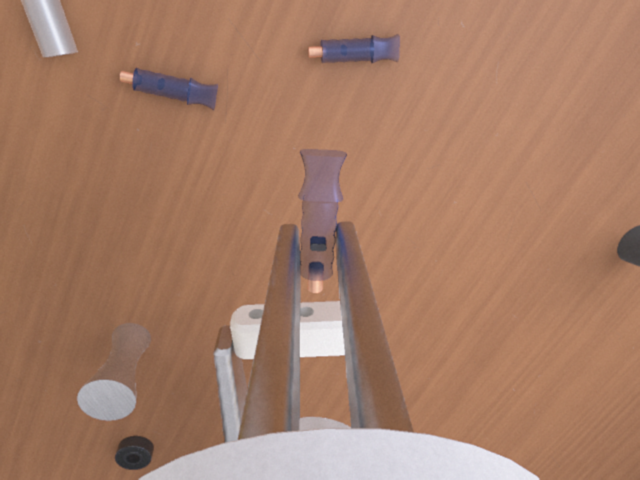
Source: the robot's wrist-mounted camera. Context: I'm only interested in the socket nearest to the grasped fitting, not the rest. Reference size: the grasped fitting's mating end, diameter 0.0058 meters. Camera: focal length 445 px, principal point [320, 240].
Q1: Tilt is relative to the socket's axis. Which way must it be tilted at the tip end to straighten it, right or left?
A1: right

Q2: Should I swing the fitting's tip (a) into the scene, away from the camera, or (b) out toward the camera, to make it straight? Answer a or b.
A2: a

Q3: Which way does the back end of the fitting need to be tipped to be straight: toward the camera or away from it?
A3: The back end needs to be tipped toward the camera.

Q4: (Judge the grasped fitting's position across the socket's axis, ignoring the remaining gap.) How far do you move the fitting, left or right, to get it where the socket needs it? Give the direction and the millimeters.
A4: 4.0 mm left

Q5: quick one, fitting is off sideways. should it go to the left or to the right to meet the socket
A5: to the left
